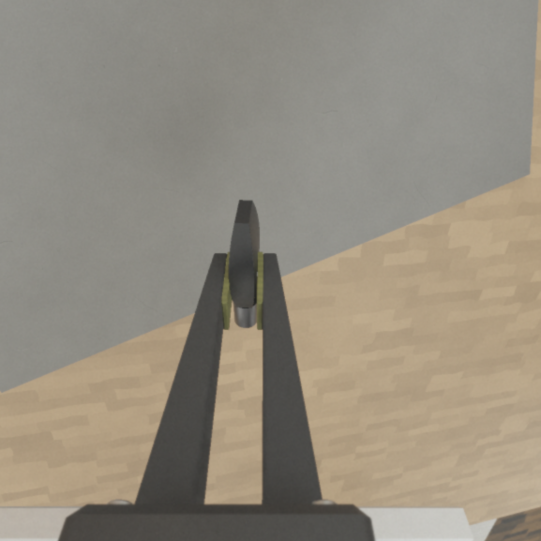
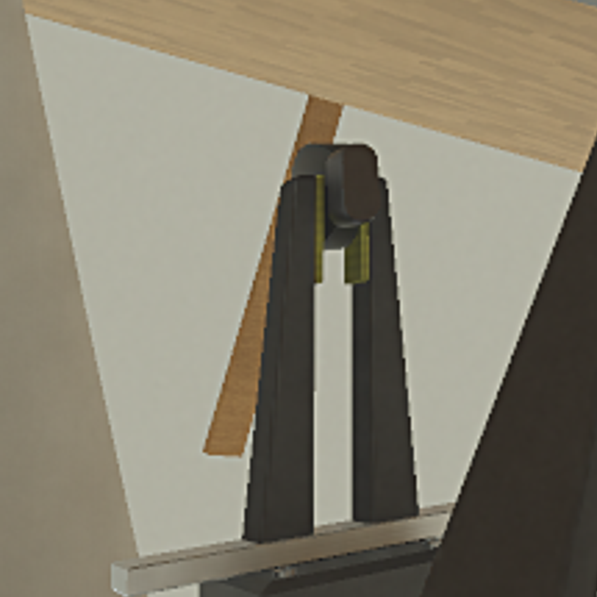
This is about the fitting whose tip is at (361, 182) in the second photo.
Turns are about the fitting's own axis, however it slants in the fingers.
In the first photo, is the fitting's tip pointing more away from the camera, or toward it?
away

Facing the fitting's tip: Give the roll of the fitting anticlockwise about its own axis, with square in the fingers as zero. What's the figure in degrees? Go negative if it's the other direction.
3

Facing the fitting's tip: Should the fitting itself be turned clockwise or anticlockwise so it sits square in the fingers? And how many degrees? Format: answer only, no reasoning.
3° clockwise
